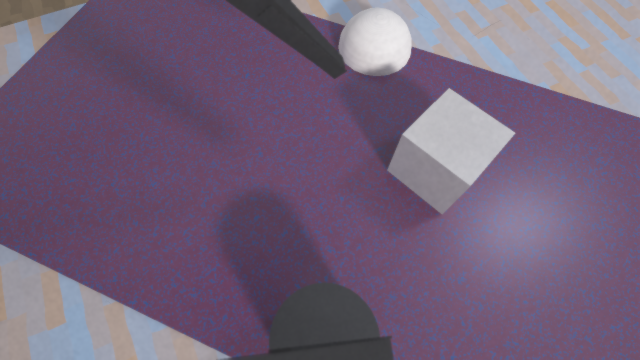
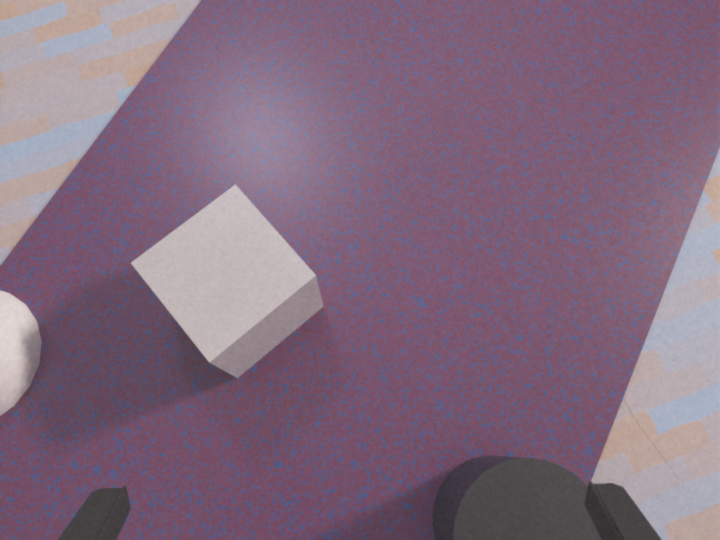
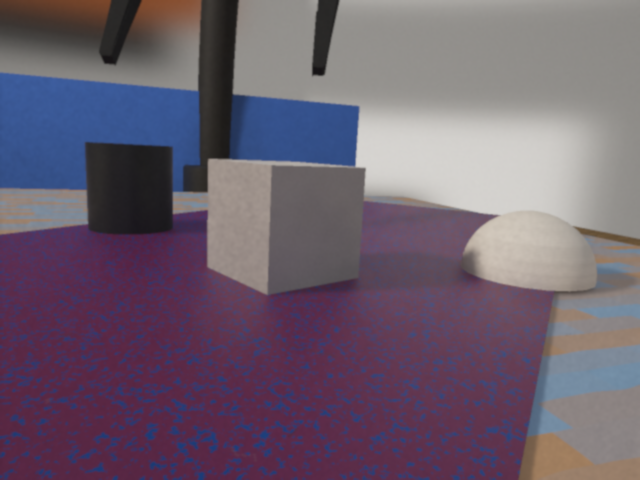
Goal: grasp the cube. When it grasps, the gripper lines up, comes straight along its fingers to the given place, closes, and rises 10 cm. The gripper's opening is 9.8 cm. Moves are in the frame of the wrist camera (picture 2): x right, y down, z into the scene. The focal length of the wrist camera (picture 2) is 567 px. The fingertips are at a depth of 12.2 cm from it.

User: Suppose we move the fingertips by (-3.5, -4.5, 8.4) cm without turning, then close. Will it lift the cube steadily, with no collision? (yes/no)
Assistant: yes

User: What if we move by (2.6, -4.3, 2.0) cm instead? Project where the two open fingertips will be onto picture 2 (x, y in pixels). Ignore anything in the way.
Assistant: (266, 291) and (660, 288)

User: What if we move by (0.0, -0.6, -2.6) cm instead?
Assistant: (65, 526) and (648, 520)

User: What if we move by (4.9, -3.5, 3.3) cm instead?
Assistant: (359, 319) and (717, 316)

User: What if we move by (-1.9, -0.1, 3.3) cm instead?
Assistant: (107, 445) and (466, 441)

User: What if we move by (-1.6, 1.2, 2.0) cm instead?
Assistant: (97, 511) and (490, 508)
